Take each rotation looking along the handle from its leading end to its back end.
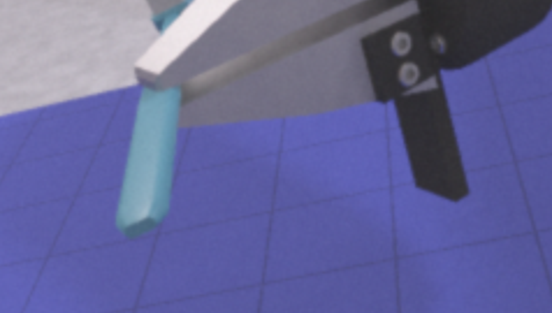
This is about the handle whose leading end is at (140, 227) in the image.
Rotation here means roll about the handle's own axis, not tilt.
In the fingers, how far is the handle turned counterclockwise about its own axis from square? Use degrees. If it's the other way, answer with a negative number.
10

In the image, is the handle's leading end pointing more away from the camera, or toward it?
Toward
